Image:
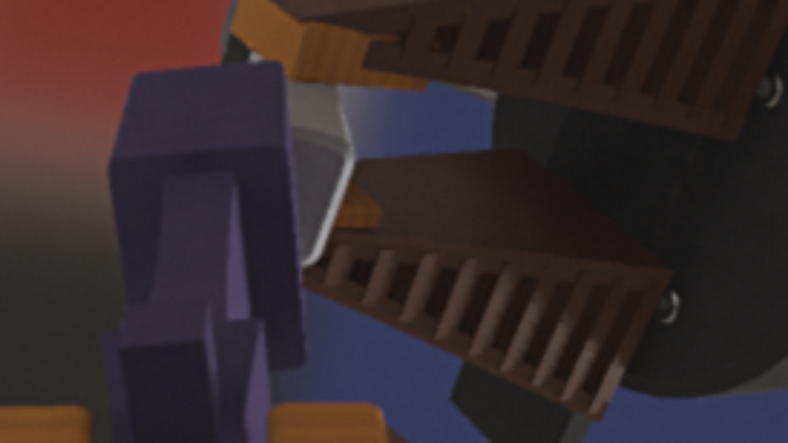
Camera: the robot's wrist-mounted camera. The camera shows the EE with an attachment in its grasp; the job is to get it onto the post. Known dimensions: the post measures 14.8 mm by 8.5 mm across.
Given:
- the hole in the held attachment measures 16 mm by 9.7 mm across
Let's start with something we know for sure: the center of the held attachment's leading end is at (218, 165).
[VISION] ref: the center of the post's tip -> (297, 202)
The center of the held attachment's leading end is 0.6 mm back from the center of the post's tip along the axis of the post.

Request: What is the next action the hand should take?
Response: Tilt the attachment's tail end 2 degrees right, pivoting on its leading end. Turn it 22 degrees clockwise, as seen from its tail end. Move the attachment 7.2 mm right and 5.0 mm to the far side. Then slide it straight on.
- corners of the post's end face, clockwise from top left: (285, 136), (349, 153), (308, 265), (247, 249)
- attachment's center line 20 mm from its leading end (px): (211, 256)
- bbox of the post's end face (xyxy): [247, 136, 349, 265]
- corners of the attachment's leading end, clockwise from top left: (129, 72), (284, 58), (301, 255), (157, 267)
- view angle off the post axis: 25 degrees
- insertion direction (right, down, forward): [-0.05, -0.63, 0.77]
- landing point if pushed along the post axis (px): (218, 163)
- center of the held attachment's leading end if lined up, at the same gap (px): (297, 204)
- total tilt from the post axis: 3 degrees
